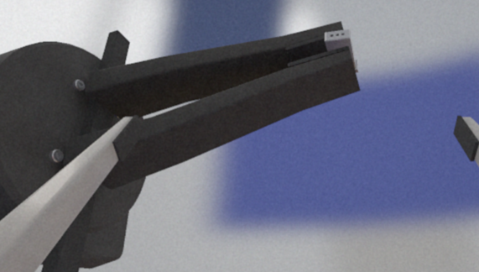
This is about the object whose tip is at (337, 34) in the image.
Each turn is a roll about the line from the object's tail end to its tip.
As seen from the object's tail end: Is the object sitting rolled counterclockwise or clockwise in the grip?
Counterclockwise

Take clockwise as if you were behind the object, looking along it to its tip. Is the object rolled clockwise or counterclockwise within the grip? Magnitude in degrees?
10 degrees counterclockwise
